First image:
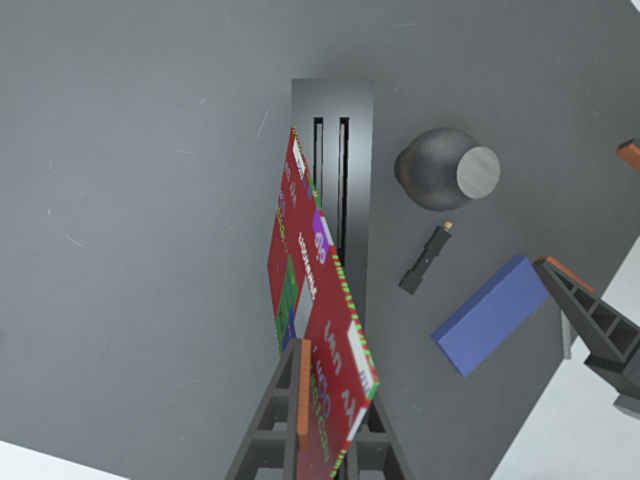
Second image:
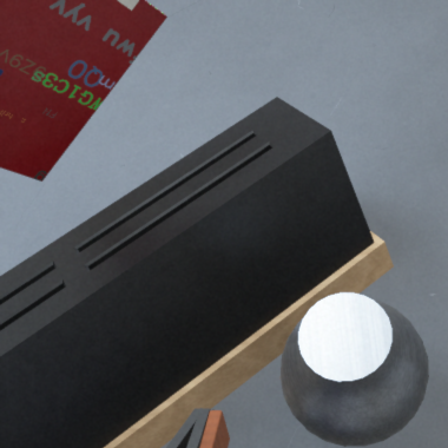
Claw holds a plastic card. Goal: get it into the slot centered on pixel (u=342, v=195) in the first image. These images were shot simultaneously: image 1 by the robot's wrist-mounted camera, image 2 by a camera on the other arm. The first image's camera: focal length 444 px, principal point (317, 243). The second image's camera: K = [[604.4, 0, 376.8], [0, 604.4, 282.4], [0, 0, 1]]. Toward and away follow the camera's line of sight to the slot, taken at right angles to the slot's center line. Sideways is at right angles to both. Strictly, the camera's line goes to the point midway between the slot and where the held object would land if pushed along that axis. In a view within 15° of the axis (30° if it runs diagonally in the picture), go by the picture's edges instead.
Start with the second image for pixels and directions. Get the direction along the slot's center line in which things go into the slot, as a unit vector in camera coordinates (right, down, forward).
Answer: [0.26, 0.63, 0.73]
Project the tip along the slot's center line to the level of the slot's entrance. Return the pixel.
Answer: (151, 172)
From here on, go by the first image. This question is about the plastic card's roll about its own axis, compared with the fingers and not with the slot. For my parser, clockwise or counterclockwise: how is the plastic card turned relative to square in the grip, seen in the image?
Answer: clockwise
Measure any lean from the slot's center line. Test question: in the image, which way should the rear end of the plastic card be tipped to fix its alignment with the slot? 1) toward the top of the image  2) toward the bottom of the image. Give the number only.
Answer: 1
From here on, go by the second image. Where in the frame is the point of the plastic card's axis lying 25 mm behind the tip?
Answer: (2, 51)
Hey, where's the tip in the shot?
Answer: (102, 101)
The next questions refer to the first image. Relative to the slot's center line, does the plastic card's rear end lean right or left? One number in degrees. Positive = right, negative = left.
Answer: +11.4
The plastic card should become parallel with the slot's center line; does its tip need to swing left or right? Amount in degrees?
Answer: right, 11.4°
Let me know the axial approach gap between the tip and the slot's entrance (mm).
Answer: 23 mm
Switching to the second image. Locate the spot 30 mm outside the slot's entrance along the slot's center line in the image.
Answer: (115, 104)
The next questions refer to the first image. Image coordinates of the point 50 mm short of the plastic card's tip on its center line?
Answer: (303, 319)
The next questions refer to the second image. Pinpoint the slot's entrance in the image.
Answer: (183, 203)
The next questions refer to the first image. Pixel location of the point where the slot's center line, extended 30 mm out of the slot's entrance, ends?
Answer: (346, 204)
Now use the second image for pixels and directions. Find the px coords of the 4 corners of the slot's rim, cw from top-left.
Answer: (86, 264), (268, 143), (272, 146), (89, 269)
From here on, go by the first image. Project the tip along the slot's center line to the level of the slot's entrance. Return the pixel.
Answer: (285, 196)
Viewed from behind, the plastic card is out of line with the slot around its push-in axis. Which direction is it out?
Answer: Clockwise
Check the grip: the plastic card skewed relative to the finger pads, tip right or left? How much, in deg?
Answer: left, 11.7°
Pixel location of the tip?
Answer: (278, 203)
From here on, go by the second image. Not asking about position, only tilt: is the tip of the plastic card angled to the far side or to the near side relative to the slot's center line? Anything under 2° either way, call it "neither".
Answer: far side
